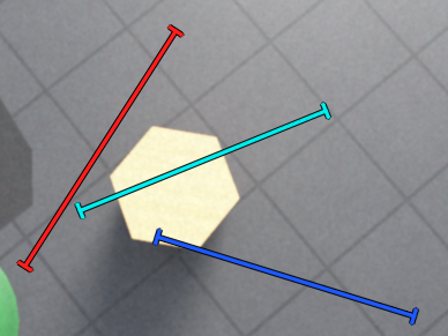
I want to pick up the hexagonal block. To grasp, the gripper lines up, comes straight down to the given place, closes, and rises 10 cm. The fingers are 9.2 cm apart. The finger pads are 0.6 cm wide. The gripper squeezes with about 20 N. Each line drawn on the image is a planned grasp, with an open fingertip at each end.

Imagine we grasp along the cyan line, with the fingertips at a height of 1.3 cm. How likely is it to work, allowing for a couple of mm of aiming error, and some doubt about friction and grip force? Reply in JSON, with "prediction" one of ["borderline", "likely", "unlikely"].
{"prediction": "likely"}
